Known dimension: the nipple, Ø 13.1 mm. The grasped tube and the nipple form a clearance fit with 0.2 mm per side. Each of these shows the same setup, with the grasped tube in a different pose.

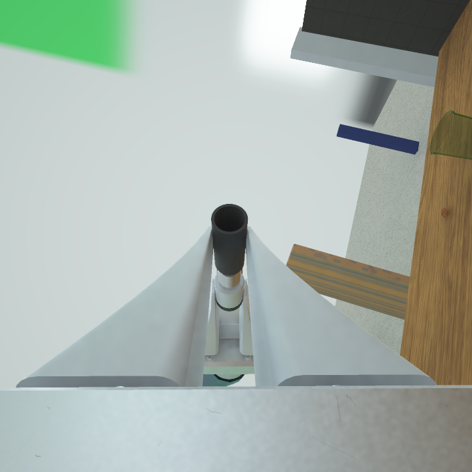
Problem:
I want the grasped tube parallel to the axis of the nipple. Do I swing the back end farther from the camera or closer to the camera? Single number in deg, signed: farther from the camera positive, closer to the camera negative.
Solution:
0
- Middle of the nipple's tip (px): [229, 268]
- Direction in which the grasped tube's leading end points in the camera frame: [-0.02, 0.52, 0.85]

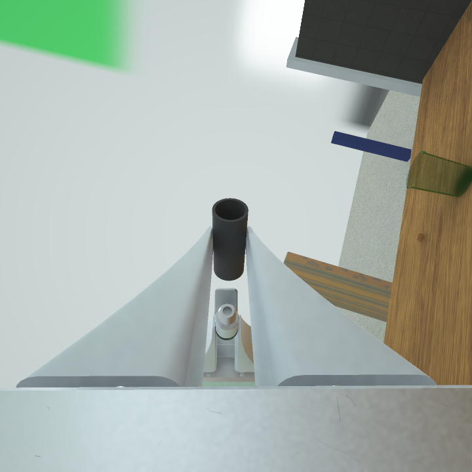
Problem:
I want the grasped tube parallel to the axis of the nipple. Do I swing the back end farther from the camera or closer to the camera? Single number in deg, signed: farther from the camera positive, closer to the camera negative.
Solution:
-13
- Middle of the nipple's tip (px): [227, 310]
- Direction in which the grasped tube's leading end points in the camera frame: [-0.03, 0.70, 0.71]

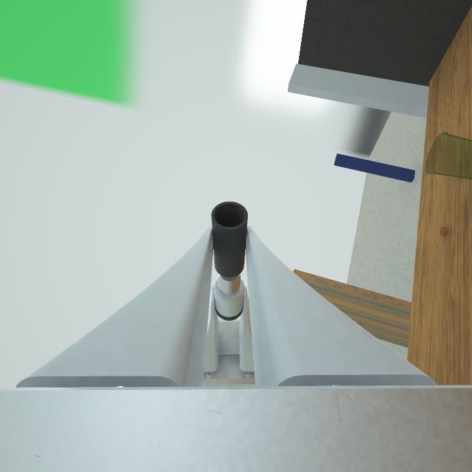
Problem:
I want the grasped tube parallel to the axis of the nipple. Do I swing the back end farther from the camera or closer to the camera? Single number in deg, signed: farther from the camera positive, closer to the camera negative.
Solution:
0
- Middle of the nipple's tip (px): [229, 273]
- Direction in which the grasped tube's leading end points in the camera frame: [-0.02, 0.59, 0.81]

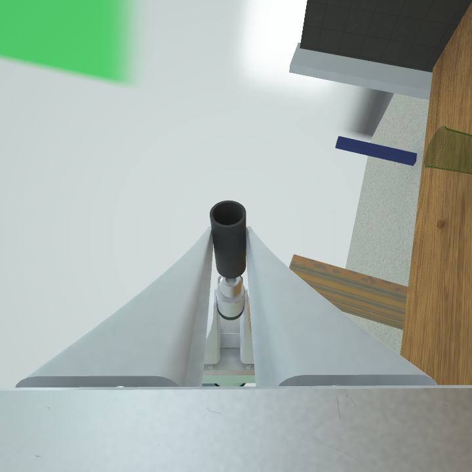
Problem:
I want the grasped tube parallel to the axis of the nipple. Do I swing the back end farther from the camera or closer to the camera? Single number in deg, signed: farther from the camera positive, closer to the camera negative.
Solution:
-5
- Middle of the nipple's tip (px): [230, 279]
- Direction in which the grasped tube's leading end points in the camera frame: [0.02, 0.62, 0.78]

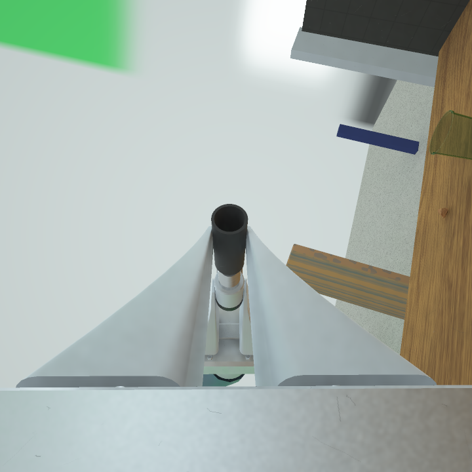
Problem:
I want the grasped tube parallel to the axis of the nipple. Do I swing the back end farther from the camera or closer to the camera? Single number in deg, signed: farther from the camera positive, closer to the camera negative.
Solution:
0
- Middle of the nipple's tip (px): [229, 268]
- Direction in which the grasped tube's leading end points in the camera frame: [-0.02, 0.52, 0.85]

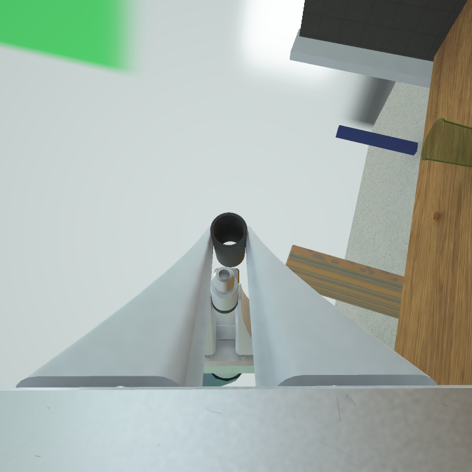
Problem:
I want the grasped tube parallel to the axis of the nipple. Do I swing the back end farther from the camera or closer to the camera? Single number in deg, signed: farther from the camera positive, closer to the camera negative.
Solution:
14
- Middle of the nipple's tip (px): [224, 274]
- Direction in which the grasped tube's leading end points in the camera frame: [0.00, 0.29, 0.96]

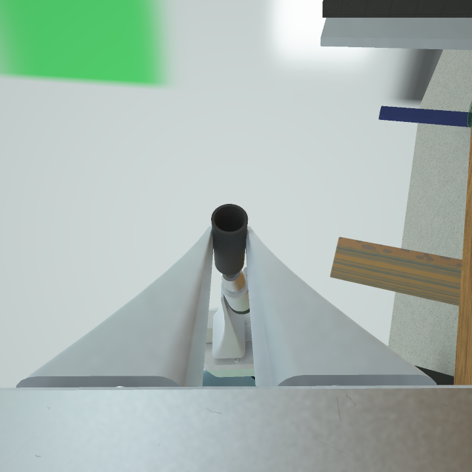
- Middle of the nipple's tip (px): [231, 272]
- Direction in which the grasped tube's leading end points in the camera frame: [-0.02, 0.52, 0.85]

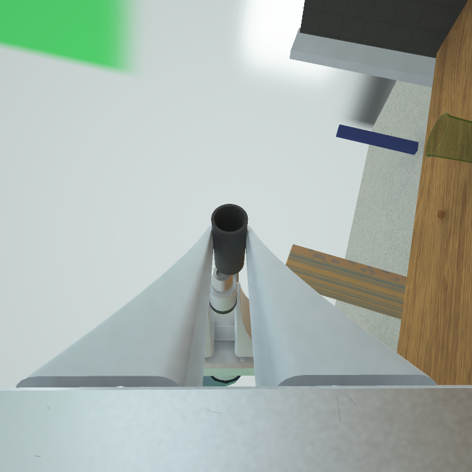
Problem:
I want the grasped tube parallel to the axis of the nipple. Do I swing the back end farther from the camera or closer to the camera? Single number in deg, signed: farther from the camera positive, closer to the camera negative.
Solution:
0
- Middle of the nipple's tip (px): [221, 272]
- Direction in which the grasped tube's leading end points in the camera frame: [-0.02, 0.52, 0.85]
